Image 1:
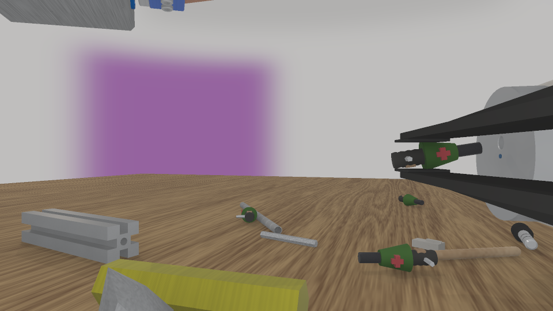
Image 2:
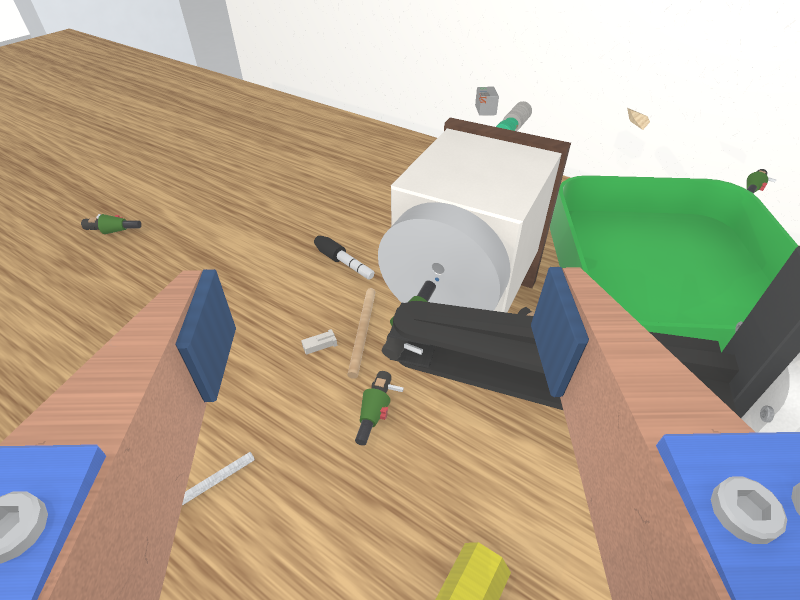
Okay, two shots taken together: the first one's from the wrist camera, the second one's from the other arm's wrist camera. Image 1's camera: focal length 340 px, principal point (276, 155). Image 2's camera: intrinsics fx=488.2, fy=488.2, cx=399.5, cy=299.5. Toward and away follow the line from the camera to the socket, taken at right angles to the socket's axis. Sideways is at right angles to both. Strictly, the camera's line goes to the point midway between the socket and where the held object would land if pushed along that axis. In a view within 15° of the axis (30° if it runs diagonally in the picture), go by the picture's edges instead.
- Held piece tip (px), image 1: (480, 147)
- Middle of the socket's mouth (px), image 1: (500, 142)
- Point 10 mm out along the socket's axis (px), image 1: (476, 143)
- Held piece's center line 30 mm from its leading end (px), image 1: (410, 158)
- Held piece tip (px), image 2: (430, 284)
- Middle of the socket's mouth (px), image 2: (437, 268)
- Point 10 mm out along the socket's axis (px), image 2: (428, 282)
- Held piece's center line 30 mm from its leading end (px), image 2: (399, 338)
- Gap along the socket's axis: 8.6 mm
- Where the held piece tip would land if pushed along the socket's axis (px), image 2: (438, 273)
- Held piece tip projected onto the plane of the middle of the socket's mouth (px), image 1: (501, 147)
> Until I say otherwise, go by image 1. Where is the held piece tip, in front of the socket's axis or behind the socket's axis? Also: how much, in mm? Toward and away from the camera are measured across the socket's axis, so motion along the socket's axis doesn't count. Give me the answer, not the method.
In front, 0.6 mm
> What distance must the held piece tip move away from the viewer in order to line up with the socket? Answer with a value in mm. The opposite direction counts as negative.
+0.6
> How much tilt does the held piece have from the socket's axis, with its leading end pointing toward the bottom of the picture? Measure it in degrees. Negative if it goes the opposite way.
-9
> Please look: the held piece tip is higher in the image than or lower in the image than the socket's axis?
Lower
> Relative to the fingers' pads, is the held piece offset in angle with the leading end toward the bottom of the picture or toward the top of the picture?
Up
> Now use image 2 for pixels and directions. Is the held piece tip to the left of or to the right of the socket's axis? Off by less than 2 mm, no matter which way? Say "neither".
neither
